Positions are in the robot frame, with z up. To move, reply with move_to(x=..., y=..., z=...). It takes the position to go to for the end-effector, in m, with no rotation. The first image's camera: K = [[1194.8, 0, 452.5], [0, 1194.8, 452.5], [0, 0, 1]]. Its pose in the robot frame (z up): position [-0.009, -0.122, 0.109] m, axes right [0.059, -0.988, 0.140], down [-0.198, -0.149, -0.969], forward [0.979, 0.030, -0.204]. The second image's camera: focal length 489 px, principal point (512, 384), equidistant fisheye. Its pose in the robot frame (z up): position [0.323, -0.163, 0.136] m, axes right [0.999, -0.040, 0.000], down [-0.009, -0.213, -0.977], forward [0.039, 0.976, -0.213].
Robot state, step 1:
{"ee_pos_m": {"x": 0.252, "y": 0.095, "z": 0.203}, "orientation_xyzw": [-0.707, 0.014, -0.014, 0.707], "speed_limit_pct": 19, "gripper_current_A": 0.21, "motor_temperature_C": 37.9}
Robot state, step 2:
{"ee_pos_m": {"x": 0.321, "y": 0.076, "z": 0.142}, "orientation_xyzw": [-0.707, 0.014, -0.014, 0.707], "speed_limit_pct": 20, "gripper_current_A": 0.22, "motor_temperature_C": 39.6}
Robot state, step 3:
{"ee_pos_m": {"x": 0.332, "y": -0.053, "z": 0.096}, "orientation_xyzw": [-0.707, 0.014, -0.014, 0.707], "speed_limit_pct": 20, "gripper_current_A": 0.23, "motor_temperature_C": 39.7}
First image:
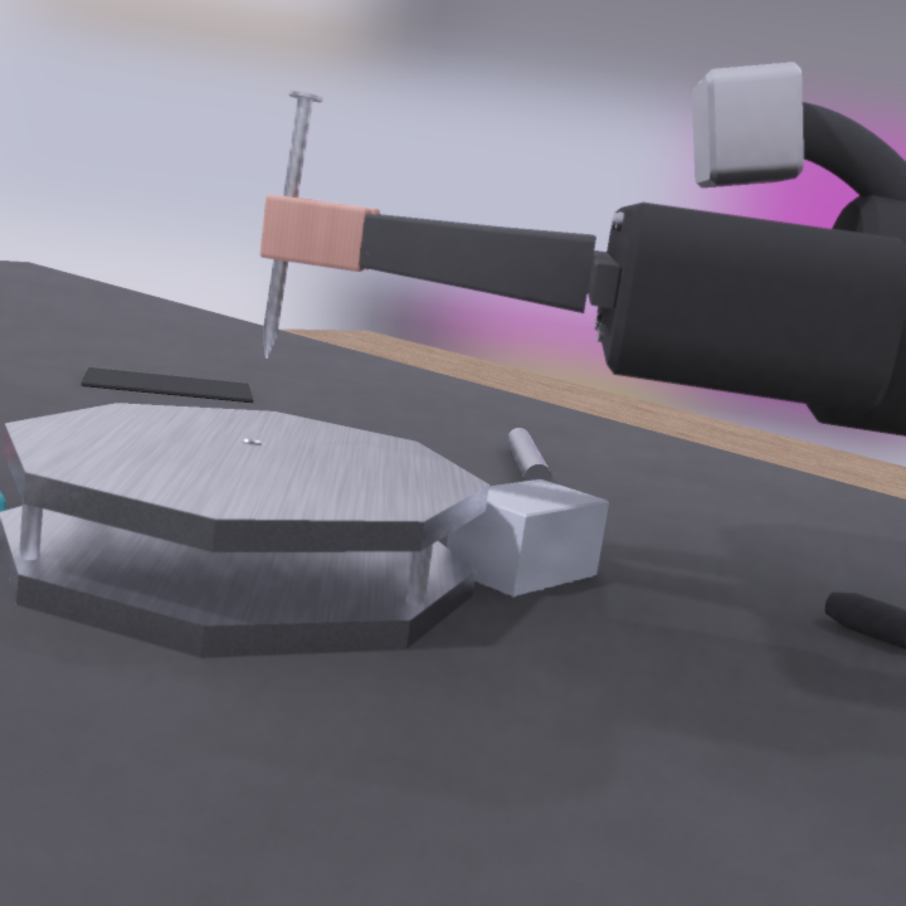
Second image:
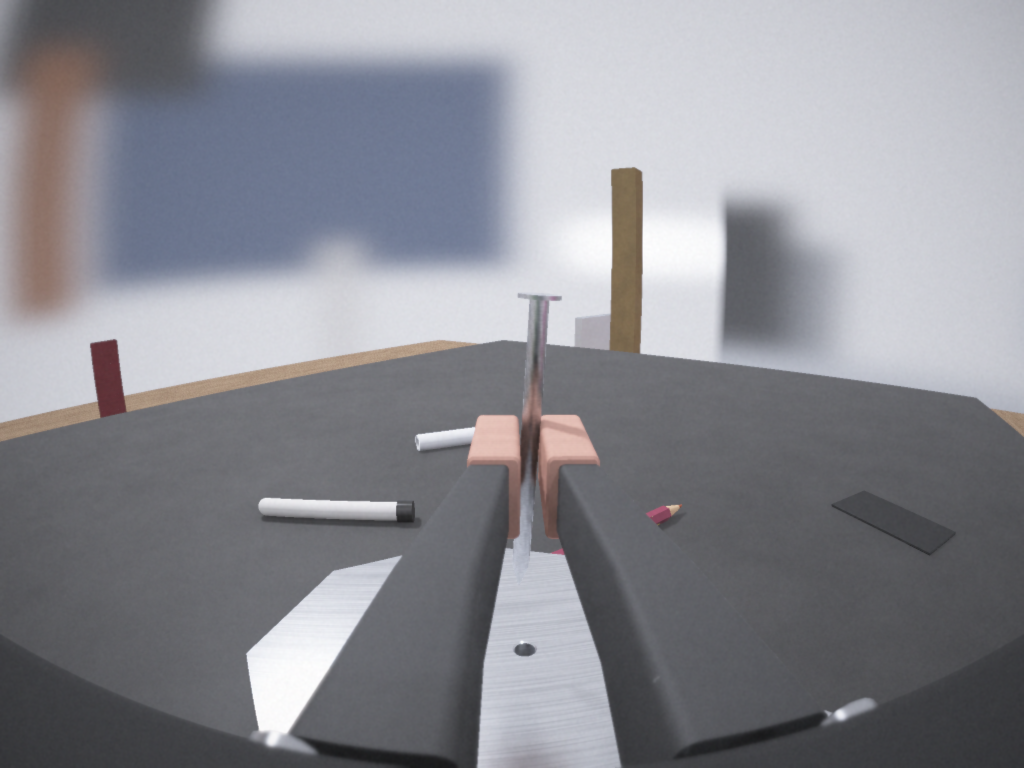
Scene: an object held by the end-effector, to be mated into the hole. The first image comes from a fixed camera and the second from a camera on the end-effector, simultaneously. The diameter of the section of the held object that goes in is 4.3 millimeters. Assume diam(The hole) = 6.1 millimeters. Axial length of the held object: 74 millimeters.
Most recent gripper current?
0.23 A

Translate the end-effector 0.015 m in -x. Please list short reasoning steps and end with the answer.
Now at {"x": 0.332, "y": -0.053, "z": 0.096}
Move by {"x": -0.015, "y": 0.000, "z": 0.000}
x: 0.332 - 0.015 = 0.317
y: -0.053 + 0.000 = -0.053
z: 0.096 + 0.000 = 0.096
Answer: move_to(x=0.317, y=-0.053, z=0.096)

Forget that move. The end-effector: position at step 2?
{"x": 0.321, "y": 0.076, "z": 0.142}
